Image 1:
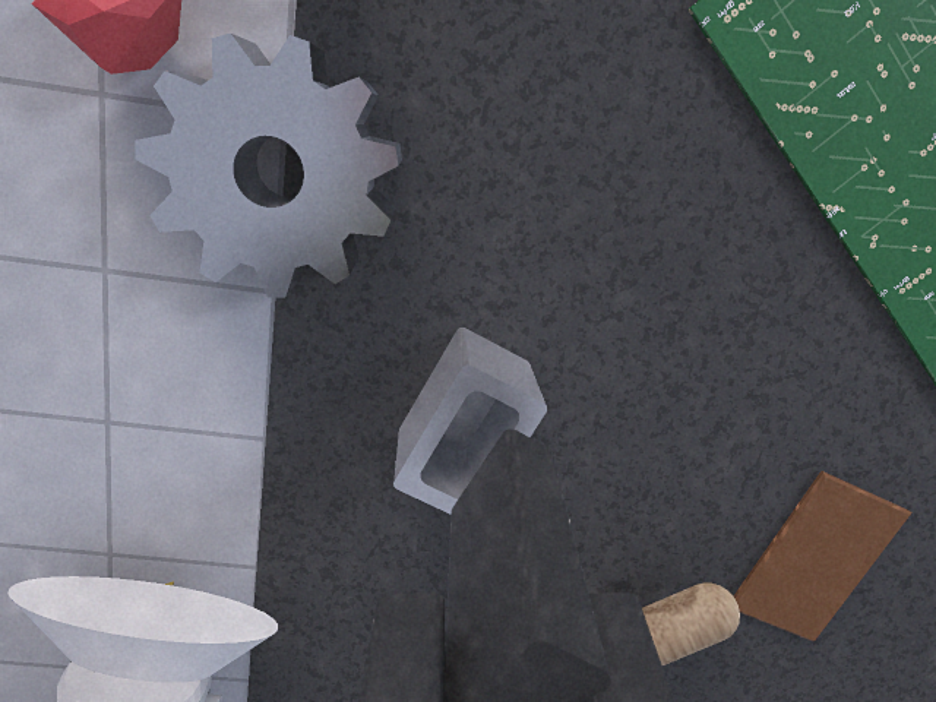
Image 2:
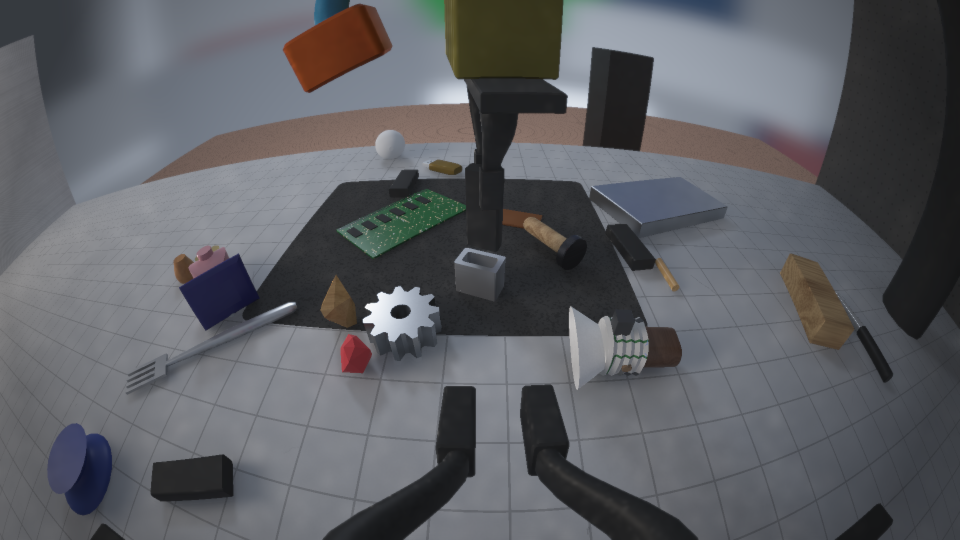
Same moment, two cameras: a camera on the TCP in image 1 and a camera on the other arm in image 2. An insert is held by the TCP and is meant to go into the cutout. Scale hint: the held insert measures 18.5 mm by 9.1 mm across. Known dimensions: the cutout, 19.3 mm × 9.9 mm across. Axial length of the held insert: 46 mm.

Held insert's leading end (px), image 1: (501, 484)

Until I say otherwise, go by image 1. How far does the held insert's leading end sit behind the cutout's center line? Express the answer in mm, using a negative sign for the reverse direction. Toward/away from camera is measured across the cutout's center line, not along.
3.7

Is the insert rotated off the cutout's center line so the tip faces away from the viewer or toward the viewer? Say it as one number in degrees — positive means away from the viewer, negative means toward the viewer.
1

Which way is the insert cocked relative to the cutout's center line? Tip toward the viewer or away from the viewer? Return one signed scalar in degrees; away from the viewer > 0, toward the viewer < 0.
1
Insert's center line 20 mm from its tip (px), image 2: (484, 213)
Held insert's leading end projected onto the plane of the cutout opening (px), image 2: (484, 254)

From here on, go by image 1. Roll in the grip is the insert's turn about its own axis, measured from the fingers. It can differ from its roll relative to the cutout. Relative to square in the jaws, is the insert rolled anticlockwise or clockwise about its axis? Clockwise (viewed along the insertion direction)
Clockwise
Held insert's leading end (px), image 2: (484, 243)
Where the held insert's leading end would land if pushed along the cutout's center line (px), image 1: (497, 462)
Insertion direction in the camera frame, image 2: [0.00, 0.79, 0.62]

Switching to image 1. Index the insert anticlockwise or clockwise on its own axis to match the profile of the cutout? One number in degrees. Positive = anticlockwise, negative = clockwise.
1
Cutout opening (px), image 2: (480, 259)
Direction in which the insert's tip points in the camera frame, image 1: [0.00, -0.32, 0.95]
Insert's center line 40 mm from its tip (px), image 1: (519, 673)
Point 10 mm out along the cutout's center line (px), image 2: (480, 245)
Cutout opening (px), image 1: (469, 447)
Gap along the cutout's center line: 7.3 mm

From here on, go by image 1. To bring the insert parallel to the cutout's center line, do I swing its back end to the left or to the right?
Right
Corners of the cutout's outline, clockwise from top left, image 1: (472, 386), (524, 413), (466, 503), (416, 479)
